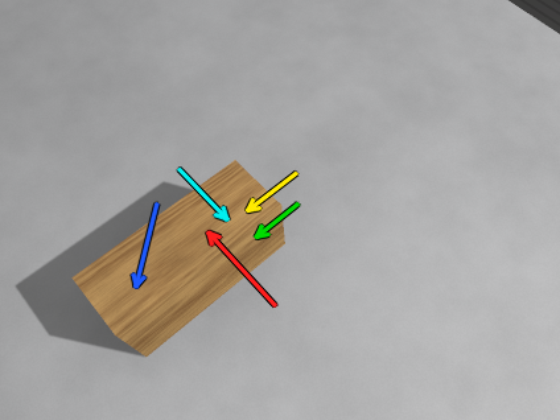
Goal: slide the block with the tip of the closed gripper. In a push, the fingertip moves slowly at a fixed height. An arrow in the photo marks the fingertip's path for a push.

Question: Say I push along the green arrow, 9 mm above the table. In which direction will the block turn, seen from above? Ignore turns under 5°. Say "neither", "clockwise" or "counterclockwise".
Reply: neither
